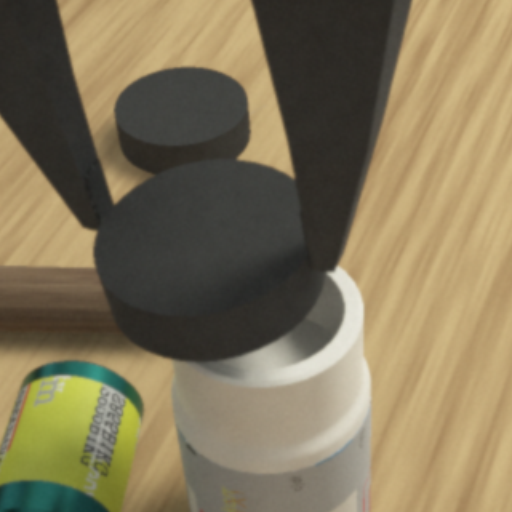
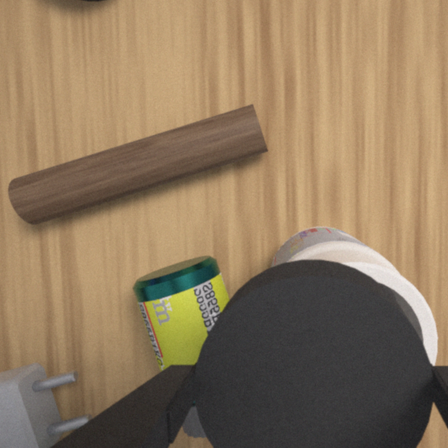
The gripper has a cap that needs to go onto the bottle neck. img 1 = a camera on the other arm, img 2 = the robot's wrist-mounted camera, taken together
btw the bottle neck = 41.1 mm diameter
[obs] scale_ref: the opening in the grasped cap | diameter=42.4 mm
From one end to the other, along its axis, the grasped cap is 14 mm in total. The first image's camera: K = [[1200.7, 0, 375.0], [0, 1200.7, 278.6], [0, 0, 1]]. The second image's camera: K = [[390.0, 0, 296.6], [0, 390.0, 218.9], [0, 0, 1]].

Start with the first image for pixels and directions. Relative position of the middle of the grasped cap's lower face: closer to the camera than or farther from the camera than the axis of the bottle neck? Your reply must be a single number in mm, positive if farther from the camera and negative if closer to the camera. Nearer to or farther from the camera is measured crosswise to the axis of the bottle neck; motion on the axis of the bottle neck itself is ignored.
4.9
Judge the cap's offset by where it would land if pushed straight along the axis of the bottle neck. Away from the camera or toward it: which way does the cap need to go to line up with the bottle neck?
toward
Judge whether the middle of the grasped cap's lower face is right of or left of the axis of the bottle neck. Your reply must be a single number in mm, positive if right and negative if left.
-9.0
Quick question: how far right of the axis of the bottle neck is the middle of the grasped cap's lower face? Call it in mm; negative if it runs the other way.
-9.0
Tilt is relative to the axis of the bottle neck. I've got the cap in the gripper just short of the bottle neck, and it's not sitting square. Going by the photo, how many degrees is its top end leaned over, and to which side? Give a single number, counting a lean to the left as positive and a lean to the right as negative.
5°
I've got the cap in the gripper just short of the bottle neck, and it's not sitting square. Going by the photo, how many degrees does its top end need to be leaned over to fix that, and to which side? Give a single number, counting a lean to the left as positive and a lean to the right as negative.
-5°
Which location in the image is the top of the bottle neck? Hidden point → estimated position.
x=264, y=309
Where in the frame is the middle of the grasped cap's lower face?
x=217, y=280
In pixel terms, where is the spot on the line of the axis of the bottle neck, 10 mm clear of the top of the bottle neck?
x=261, y=275
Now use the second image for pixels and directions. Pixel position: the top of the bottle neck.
x=353, y=348
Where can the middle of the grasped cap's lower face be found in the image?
x=312, y=357
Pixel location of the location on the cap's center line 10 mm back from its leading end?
x=312, y=382
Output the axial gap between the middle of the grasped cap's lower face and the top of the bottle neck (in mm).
5.1
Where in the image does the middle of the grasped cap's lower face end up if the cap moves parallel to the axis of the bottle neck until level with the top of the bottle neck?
x=310, y=348
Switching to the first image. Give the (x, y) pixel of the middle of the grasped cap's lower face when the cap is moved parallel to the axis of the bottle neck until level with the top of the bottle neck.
x=219, y=297
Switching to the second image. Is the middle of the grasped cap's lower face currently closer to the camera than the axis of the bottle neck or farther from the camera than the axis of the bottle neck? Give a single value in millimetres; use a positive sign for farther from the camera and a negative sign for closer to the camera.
-3.3
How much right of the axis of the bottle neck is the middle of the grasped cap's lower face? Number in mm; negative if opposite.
-9.7
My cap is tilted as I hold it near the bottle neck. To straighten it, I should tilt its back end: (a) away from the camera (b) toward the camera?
b
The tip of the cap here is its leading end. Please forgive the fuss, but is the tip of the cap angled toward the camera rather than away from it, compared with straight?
Yes
